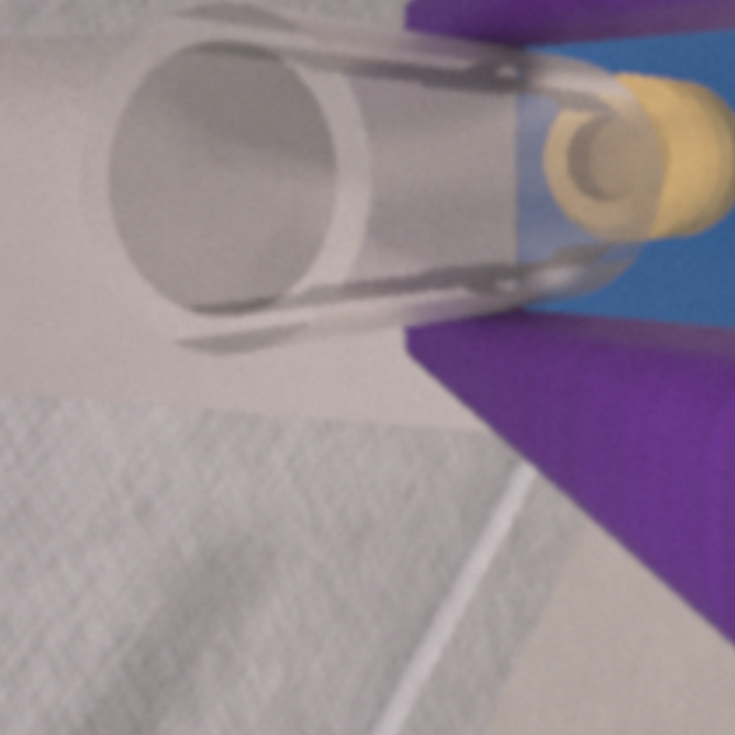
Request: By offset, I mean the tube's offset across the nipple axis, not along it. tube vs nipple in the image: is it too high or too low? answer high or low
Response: low
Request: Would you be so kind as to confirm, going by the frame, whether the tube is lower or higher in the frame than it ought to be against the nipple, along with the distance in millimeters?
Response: Lower, 1.6 mm
